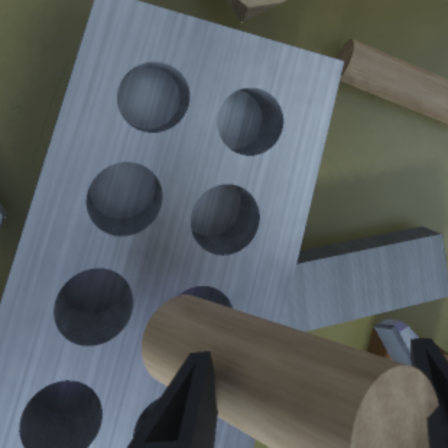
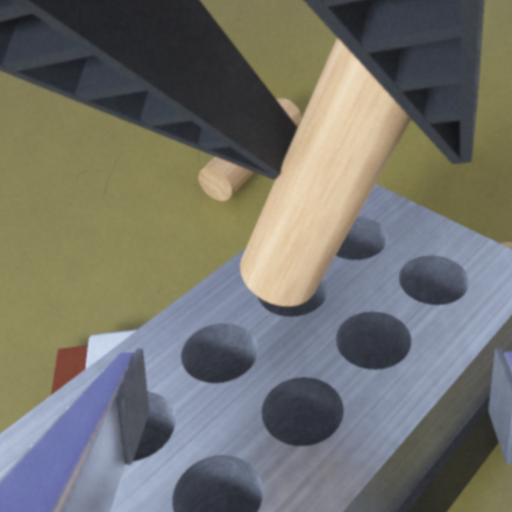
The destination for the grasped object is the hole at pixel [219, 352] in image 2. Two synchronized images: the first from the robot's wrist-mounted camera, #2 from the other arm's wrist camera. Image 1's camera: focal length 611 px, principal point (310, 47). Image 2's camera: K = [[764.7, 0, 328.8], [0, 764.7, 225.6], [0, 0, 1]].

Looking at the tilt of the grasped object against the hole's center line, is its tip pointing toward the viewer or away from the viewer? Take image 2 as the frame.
Away
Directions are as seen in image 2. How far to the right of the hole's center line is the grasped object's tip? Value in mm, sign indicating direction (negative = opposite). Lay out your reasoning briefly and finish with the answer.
Tip at (279, 273), hole at (219, 352)
Gap along the axis ≈ 34.9 mm
Pushed straight in, it lands at (286, 370)
Its miss has a component of 64.2 px to the right
Scale that way ≈ 3.91 px/mm
Offset = 64.2 / 3.91 = 16.4 mm
Answer: +16.4
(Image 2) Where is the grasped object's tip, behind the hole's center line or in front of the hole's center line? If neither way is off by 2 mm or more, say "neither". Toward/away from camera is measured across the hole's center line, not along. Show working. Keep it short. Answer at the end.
Image 2: tip at (279, 273), hole at (219, 352)
Image 1: tip at (180, 338), hole at (94, 306)
Let g be the gap along the axis, d the offset away from image 2's camera, and s the offset to the right in image 2
s ≈ 16.4 mm
In image 2 it looks 14.8 mm out along the axis: 0.65 g + 0.76 d - 0.05 s = 14.8
In image 1 it looks 7.4 mm out along the axis: 0.29 g - 0.76 d - 0.58 s = 7.4
Solving: g = 34.6 mm, d = -9.0 mm
Answer: In front
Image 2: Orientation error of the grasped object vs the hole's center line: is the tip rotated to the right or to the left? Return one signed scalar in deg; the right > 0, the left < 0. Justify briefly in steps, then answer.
Tip at (279, 273)
50 mm back along its center line: (363, 103)
If it were straight, that would be at (264, 77)
The difference has a component of 92.9 px to the right
At about 5.48 px/mm, that's 92.9 / 5.48 = 17.0 mm
Its tail end leans asin(17.0 / 50) = 20° that way, so its tip points to the left
Answer: -20
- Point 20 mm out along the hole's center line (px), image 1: (92, 333)
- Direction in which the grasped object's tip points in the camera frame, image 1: [-0.63, 0.16, 0.76]
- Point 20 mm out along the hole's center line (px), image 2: (211, 299)
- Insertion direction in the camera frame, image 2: [0.01, 0.75, 0.66]
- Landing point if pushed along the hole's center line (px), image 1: (166, 292)
